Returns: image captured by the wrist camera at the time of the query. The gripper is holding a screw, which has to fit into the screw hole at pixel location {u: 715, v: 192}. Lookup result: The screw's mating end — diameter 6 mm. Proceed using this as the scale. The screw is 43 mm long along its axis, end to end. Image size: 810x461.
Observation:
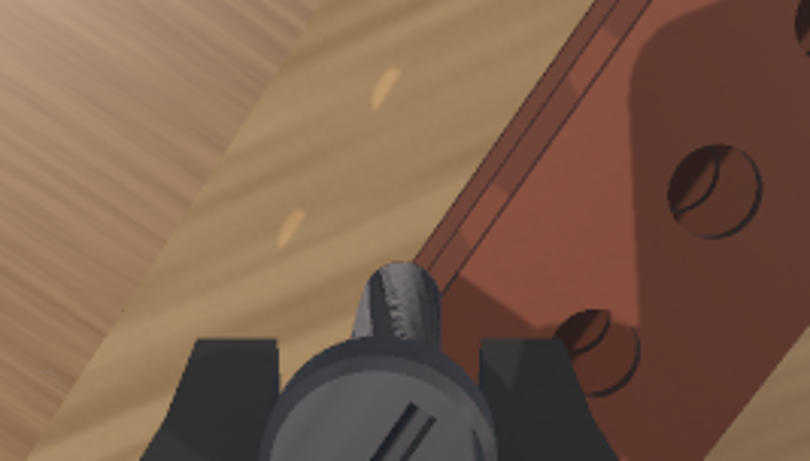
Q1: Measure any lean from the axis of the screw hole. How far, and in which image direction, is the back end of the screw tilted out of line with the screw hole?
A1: 3° to the left
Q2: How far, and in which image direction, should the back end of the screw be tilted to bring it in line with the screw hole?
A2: 3° to the right
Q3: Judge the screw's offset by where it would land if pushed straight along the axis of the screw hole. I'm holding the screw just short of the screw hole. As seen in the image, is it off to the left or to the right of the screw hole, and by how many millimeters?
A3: To the left, 24.5 mm
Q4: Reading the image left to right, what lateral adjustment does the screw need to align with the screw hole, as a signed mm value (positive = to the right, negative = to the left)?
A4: +24.5 mm
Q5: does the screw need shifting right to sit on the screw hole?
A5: yes
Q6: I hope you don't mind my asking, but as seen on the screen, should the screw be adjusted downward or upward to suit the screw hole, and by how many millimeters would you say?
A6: Upward, 6.9 mm
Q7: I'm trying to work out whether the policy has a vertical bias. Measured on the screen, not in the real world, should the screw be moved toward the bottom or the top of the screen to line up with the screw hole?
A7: Top
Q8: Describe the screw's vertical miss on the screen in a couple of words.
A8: Too far down
